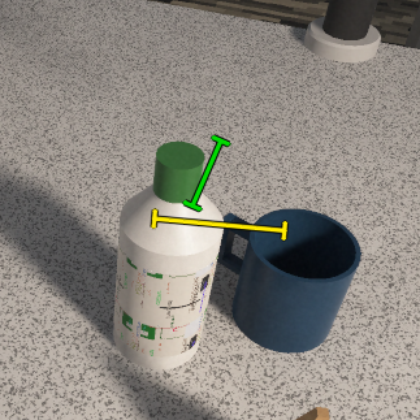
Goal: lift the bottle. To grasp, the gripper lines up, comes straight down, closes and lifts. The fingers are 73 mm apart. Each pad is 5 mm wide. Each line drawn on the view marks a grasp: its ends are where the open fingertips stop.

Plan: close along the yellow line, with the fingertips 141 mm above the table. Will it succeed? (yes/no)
no
